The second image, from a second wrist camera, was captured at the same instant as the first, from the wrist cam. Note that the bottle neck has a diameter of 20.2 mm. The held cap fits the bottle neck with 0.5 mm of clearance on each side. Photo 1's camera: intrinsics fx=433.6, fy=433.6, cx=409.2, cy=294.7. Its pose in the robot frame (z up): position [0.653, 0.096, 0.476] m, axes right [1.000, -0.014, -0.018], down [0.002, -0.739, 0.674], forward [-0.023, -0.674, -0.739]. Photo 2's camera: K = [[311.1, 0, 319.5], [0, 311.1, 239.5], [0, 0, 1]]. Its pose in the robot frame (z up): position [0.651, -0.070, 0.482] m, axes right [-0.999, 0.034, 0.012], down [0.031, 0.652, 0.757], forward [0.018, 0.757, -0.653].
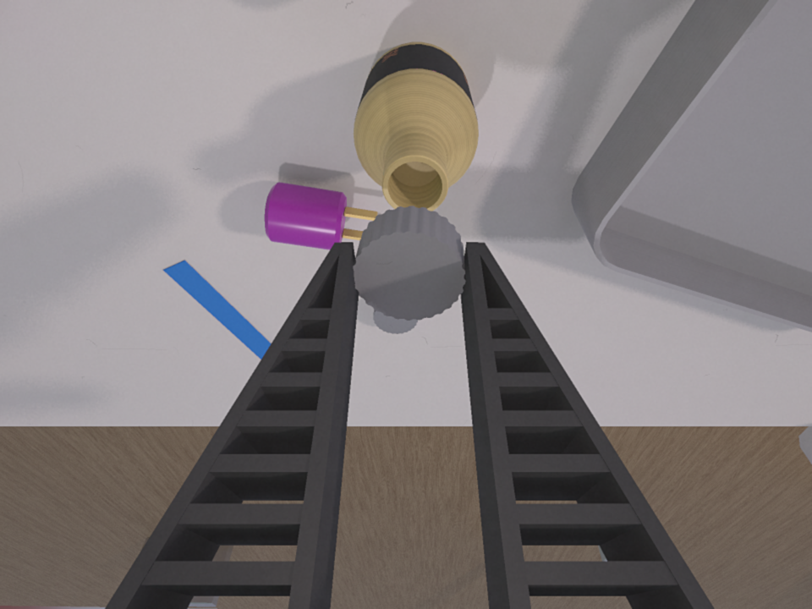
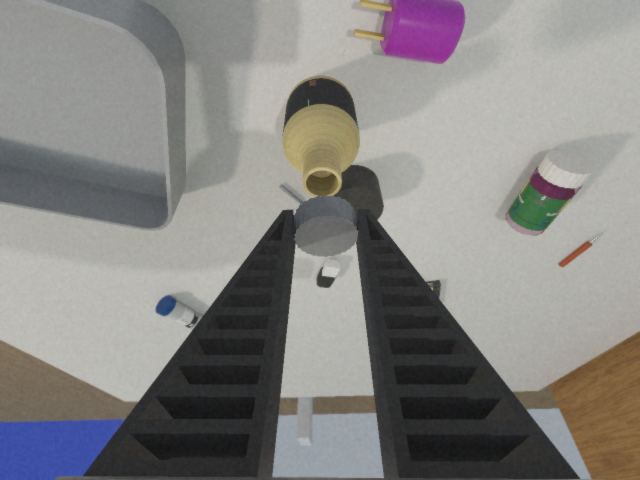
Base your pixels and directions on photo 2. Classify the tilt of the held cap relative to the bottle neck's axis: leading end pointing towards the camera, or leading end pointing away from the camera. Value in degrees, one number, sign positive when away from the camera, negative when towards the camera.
-2

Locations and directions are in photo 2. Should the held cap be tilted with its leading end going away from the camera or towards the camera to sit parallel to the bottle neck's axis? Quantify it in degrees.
Away, 2°

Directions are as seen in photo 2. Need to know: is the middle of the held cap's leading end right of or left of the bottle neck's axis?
Right

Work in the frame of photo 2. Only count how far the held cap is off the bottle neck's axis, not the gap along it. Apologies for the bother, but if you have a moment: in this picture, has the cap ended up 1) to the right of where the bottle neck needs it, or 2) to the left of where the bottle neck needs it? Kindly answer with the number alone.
1

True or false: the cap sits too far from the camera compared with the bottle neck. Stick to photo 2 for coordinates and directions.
False

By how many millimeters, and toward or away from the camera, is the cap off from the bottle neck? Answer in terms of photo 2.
3 mm toward the camera.

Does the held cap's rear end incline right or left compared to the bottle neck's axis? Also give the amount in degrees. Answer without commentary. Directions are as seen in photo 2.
Right, 2°

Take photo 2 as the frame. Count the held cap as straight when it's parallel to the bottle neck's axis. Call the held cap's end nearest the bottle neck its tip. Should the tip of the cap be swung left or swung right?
It should be swung right.
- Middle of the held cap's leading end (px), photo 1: (411, 252)
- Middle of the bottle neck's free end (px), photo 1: (415, 187)
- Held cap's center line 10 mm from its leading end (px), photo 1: (409, 276)
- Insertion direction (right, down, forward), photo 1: [0.02, -0.67, 0.74]
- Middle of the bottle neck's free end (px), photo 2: (322, 183)
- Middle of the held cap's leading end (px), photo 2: (324, 217)
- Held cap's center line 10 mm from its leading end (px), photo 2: (326, 235)
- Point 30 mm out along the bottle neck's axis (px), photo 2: (323, 226)
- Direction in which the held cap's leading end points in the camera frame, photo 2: [-0.05, -0.77, 0.63]
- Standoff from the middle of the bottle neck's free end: 28 mm
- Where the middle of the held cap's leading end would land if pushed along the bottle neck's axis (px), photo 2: (323, 178)
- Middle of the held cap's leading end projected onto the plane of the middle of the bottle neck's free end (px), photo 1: (412, 197)

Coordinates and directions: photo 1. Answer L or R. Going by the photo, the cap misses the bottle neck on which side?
L

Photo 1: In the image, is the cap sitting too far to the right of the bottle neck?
No
